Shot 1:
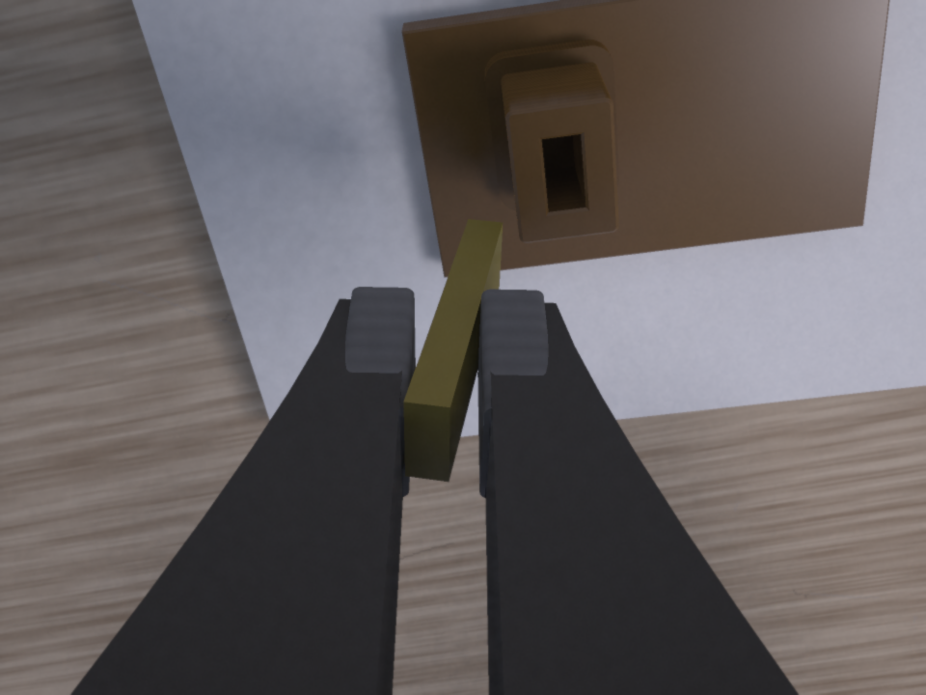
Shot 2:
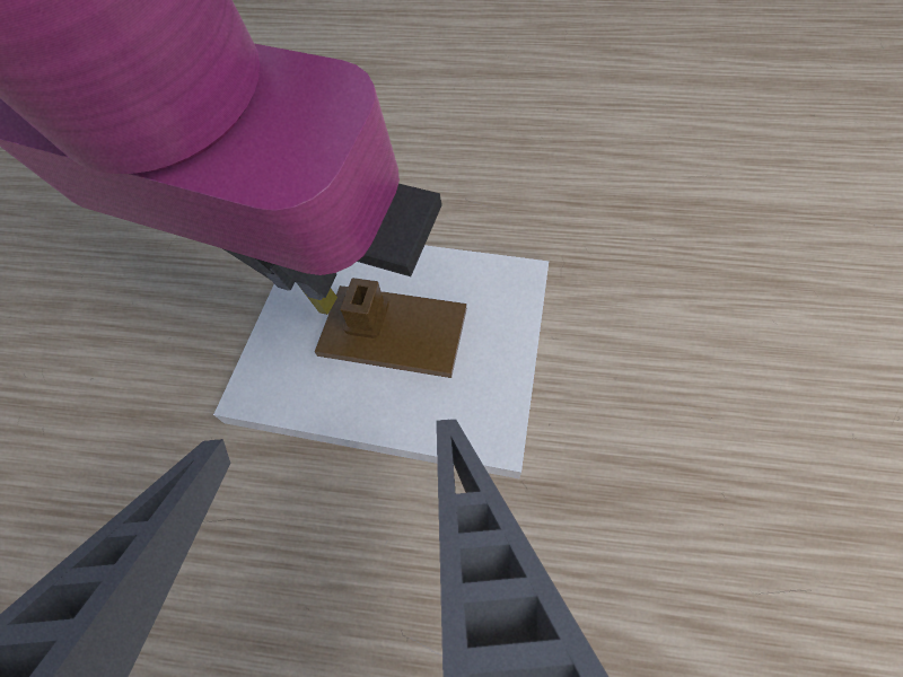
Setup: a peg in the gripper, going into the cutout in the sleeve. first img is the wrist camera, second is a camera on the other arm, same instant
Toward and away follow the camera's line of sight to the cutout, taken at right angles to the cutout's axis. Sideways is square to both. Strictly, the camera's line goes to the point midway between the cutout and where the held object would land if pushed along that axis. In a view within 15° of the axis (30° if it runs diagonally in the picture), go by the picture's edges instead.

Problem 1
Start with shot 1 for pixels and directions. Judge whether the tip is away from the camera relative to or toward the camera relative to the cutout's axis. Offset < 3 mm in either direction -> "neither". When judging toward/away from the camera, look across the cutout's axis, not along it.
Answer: away
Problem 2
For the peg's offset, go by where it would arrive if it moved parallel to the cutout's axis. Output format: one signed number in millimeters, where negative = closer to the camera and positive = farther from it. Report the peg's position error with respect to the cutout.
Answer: 7.9
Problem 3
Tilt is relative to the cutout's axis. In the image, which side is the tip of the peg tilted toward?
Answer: Right
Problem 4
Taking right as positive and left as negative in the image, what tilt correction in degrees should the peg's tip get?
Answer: -10°
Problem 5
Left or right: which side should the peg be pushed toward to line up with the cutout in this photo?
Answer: right
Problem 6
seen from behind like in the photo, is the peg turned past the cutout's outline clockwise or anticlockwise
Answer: clockwise
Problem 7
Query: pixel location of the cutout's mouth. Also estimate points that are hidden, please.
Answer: (564, 175)
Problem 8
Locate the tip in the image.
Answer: (484, 253)
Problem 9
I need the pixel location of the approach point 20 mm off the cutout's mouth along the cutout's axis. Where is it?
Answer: (584, 255)
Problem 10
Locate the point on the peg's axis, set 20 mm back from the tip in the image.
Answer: (456, 346)
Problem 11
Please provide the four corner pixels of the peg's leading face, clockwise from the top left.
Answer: (468, 219), (502, 222), (499, 286), (466, 283)
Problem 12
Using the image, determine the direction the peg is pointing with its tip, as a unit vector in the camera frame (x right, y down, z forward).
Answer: [0.17, -0.57, 0.81]
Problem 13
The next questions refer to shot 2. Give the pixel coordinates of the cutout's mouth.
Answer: (359, 294)
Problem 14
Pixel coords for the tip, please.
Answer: (328, 305)
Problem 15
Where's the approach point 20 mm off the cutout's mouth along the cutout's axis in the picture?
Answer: (348, 264)
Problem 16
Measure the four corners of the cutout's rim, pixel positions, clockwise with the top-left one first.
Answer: (357, 285), (367, 286), (361, 304), (351, 303)
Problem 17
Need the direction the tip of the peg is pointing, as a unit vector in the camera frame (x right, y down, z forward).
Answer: [0.21, 0.52, 0.83]
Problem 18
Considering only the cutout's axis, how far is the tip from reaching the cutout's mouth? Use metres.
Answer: 0.0016 m
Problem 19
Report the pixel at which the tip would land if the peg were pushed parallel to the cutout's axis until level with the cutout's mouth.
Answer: (329, 307)
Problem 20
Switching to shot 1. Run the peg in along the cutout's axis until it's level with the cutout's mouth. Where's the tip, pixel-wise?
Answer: (483, 247)
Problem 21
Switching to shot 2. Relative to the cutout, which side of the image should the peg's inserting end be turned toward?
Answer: Left
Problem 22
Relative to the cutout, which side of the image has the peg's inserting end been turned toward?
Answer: Right
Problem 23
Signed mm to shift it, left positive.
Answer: -13.3 mm
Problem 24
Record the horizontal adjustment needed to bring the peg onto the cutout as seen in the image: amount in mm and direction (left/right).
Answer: 13.3 mm right
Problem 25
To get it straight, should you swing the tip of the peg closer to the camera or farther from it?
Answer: farther
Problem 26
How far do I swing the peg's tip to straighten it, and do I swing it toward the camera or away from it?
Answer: 6°, away from the camera
